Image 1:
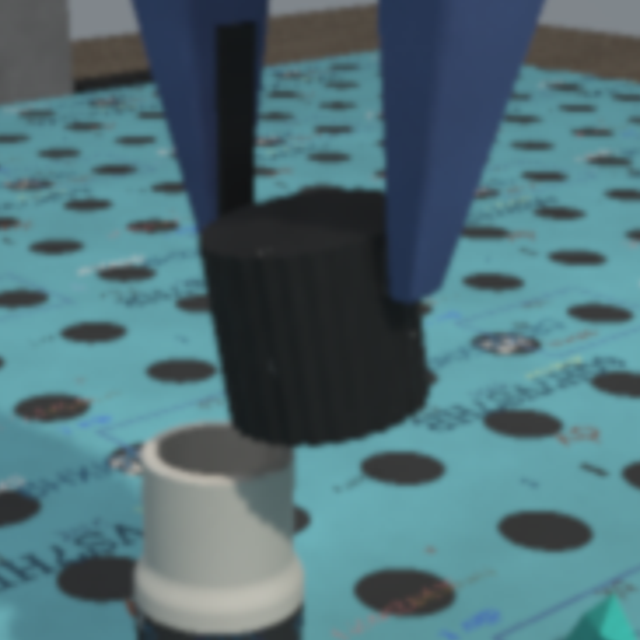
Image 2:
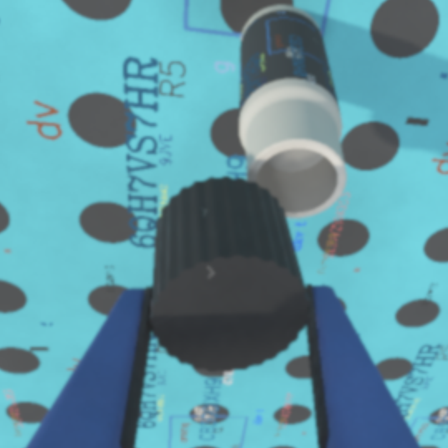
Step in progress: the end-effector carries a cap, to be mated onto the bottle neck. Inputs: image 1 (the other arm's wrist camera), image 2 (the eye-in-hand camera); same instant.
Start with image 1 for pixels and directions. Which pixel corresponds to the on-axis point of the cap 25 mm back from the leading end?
[306, 244]
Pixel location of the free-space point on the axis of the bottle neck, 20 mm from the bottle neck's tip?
[217, 329]
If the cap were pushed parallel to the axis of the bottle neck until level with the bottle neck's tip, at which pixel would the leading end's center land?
[327, 470]
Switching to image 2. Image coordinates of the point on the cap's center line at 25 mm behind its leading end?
[230, 305]
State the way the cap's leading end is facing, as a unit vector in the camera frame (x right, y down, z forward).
[-0.19, -0.54, 0.82]
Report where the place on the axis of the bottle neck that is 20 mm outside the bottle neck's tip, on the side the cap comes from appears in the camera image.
[303, 239]
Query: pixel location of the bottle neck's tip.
[297, 182]
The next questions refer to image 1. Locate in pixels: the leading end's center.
[329, 402]
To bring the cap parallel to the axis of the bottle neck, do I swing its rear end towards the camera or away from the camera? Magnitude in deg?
away, 2 deg
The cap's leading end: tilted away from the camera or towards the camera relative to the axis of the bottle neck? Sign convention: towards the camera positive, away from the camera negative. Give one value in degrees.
-2
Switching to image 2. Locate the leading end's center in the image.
[222, 232]
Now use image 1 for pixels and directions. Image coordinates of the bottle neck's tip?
[218, 449]
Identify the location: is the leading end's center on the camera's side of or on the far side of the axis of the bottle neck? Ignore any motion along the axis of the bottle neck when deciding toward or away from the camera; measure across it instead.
camera's side
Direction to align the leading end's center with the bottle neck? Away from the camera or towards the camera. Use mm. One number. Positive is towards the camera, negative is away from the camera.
-8
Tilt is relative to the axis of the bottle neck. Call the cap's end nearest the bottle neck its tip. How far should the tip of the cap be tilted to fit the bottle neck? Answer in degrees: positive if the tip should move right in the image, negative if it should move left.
-9°
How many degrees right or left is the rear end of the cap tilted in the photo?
9° left.
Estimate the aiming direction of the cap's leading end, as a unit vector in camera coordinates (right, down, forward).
[0.17, 0.87, 0.46]
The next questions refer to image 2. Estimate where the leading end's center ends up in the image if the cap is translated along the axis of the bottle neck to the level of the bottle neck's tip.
[224, 201]
